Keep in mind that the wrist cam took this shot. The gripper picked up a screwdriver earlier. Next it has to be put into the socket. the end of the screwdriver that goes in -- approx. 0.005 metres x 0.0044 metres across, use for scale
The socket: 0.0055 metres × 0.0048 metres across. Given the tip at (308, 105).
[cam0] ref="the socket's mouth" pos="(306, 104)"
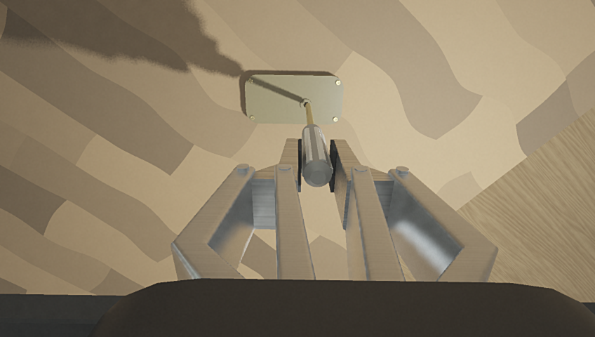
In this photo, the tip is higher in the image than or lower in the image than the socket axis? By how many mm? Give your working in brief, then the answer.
Tip at (308, 105), socket at (306, 104)
Gap along the axis ≈ 9.6 mm
Pushed straight in, it lands at (307, 103)
Its miss has a component of 1.4 px toward the top of the picture
Scale that way ≈ 1.1 px/mm
Offset = 1.4 / 1.1 = 1.3 mm
Answer: 1.3 mm higher

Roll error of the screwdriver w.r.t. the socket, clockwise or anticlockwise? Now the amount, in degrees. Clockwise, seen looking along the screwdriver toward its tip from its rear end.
Unclear from this view: probably between 34° clockwise and 8° anticlockwise. A closer look or another angle would help.

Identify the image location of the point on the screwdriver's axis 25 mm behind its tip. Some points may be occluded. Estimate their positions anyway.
(309, 112)

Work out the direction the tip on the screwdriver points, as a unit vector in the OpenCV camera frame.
[0.00, -0.42, 0.91]
